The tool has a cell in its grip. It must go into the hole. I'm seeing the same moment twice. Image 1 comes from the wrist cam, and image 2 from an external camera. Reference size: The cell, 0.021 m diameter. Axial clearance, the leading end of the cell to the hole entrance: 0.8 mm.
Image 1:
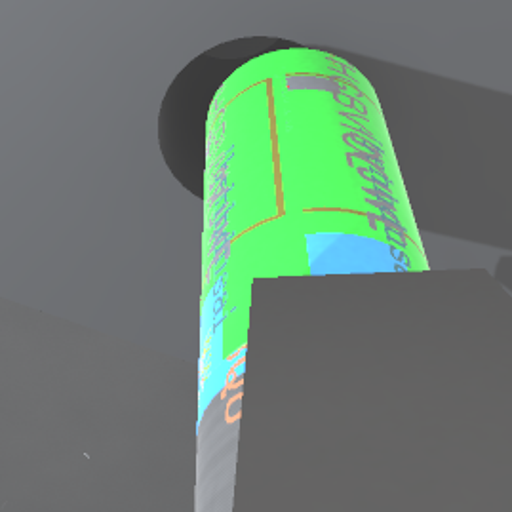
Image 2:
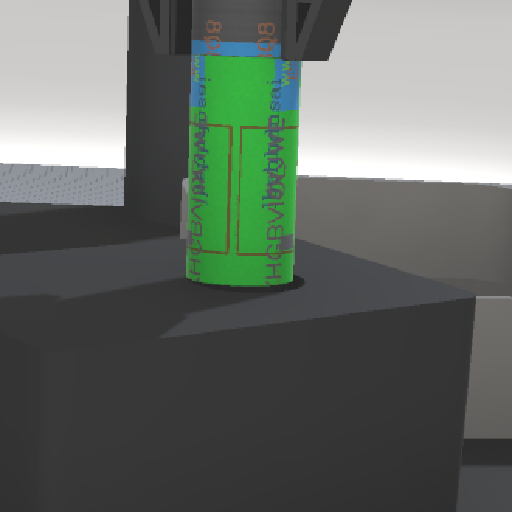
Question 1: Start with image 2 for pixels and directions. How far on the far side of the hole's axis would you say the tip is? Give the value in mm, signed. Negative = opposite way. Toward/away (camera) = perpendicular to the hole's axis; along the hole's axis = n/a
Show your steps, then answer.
Image 2: tip at (239, 279), hole at (245, 279)
Image 1: tip at (293, 128), hole at (256, 130)
Let g be the gap along the axis, d the offset away from image 2's camera, and s the offset to the right in image 2
s ≈ -1.2 mm
In image 2 it looks -0.1 mm out along the axis: 0.98 g + 0.22 d = -0.1
In image 1 it looks 4.5 mm across the axis (right is positive): -0.97 d - 0.23 s = 4.5
Solving: g = 0.9 mm, d = -4.4 mm
Answer: -4.4
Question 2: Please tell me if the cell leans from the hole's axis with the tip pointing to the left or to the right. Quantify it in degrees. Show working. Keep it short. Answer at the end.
Tip at (239, 279)
50 mm back along its center line: (247, 16)
If it were straight, that would be at (252, 17)
The difference has a component of 4.4 px to the left
At about 5.32 px/mm, that's 4.4 / 5.32 = 0.8 mm
Its back end leans asin(0.8 / 50) = 1° that way, so its tip points to the right
Answer: Right, 1°
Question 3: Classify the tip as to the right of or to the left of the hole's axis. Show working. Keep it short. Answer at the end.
Tip at (239, 279), hole at (245, 279)
Gap along the axis ≈ 0.8 mm
Pushed straight in, it lands at (239, 283)
Its miss has a component of 6.2 px to the left
Scale that way ≈ 5.06 px/mm
Offset = 6.2 / 5.06 = 1.2 mm
Answer: Left
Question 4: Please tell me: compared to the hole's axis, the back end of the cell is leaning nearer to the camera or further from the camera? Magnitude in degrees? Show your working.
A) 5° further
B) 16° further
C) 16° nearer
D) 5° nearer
If it were straight, the cell would be seen about 77° from end-on
It's seen about 82° from end-on
Its back end leans 82 - 77 = 5° further from the camera, so its tip points nearer to the camera
Answer: A
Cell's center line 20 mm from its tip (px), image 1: (307, 232)
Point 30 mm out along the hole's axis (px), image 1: (286, 290)
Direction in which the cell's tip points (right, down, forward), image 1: [-0.03, -0.65, 0.76]
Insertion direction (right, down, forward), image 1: [-0.09, -0.62, 0.78]
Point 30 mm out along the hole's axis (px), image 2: (253, 127)
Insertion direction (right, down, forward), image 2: [-0.06, 0.95, 0.30]
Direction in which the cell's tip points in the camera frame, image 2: [-0.04, 0.97, 0.23]
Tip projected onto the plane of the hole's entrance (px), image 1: (292, 124)
